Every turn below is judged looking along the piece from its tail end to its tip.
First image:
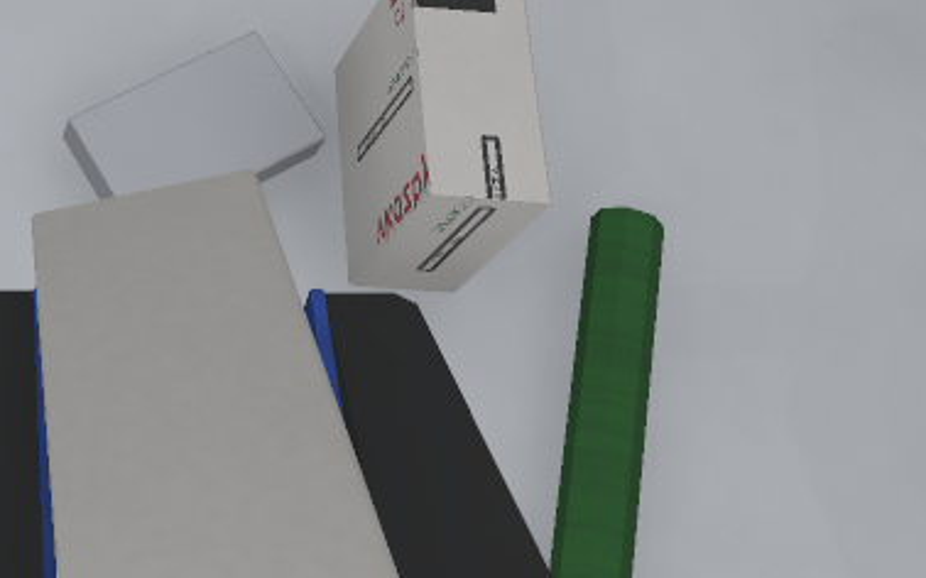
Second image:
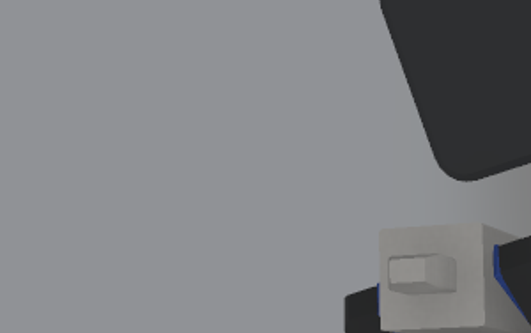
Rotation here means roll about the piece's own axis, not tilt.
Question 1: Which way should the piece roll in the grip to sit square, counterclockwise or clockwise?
clockwise
